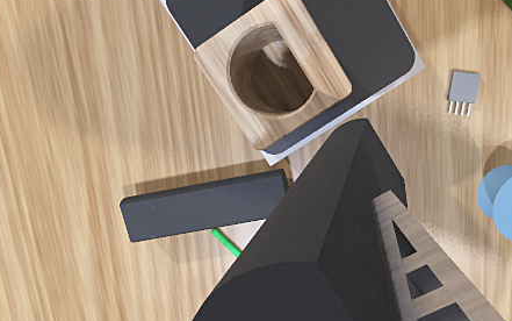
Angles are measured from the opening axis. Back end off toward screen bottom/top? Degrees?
Toward screen bottom, 5°
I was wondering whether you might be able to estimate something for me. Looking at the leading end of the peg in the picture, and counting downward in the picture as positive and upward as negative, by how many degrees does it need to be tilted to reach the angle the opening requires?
+5°
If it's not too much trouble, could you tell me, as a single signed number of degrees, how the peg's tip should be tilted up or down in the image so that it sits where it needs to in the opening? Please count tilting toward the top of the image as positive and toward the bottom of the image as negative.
-5°
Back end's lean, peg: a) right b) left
b
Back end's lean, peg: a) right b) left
b
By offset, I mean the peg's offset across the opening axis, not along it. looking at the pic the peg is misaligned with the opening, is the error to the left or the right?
to the right
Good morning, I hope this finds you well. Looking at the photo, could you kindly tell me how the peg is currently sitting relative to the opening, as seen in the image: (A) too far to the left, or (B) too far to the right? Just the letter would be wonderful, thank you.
B
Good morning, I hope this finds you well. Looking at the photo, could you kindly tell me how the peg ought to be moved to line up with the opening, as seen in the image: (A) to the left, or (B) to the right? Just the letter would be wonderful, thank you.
A
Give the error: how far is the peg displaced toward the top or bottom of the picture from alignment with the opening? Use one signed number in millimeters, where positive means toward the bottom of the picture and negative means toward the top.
+26.8 mm
